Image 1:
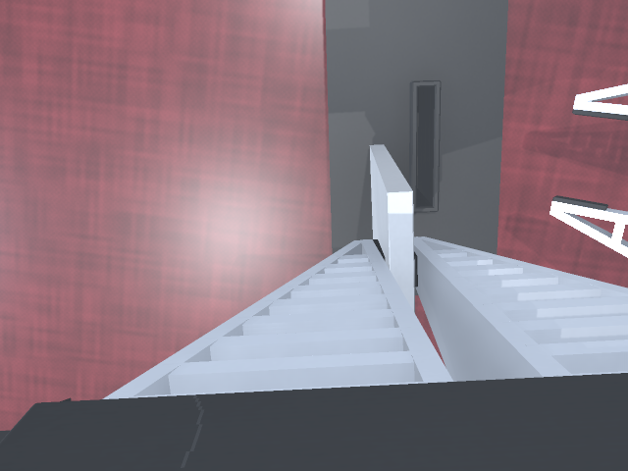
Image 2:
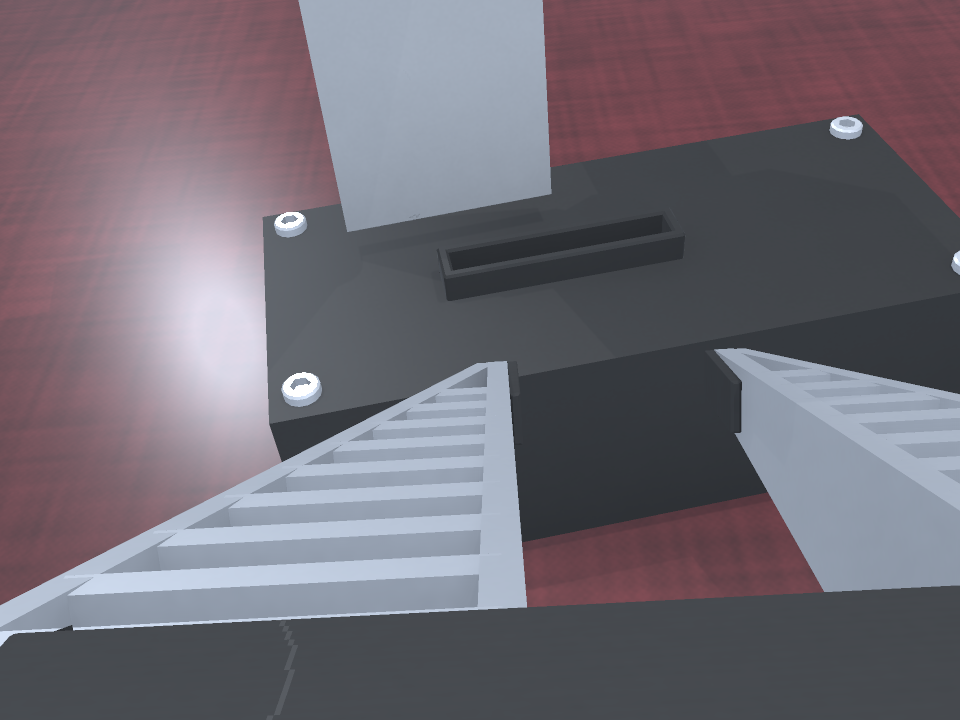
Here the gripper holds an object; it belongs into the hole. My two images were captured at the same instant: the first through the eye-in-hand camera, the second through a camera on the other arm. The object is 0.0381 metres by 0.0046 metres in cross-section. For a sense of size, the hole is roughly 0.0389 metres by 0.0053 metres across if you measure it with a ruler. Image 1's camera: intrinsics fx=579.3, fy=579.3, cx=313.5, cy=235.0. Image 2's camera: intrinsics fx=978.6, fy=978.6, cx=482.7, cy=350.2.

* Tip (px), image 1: (378, 202)
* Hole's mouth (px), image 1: (425, 148)
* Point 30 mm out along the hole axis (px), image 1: (443, 159)
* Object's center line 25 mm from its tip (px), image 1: (382, 218)
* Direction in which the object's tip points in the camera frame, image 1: [0.06, -0.25, 0.97]
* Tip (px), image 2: (448, 207)
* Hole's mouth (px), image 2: (560, 240)
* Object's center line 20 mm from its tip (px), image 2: (435, 108)
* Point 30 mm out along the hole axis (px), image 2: (554, 82)
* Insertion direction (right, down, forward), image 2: [0.08, 0.73, 0.68]
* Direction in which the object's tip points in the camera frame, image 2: [0.08, 0.75, 0.65]
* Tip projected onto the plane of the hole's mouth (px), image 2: (448, 208)
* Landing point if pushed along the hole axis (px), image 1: (378, 202)

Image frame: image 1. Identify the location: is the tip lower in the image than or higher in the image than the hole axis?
Lower

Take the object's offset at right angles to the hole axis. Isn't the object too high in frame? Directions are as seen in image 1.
No

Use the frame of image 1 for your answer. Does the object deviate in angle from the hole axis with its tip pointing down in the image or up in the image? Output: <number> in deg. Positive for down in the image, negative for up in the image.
0

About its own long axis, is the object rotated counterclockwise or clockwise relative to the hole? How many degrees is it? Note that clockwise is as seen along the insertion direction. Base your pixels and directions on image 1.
1 degree counterclockwise

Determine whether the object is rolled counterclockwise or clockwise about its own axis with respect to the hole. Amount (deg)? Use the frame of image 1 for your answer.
1 degree counterclockwise

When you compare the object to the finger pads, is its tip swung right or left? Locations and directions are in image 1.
Right
